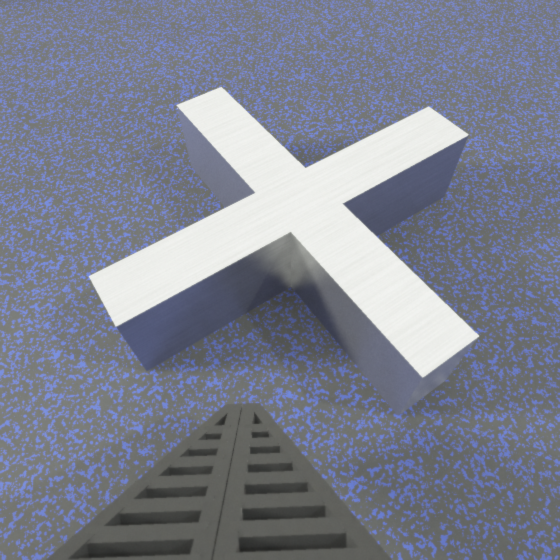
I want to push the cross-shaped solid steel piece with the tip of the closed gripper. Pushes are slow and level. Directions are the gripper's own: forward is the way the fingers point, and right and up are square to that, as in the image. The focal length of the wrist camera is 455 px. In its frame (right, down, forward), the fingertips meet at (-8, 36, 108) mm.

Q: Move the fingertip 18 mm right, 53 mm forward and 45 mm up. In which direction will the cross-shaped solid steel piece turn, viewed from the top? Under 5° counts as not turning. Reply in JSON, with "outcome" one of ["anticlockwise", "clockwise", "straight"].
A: {"outcome": "straight"}

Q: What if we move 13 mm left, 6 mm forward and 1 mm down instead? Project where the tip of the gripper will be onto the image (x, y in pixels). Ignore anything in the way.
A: (195, 421)

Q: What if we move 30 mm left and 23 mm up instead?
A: (102, 345)

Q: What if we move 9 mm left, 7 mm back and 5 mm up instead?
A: (199, 430)
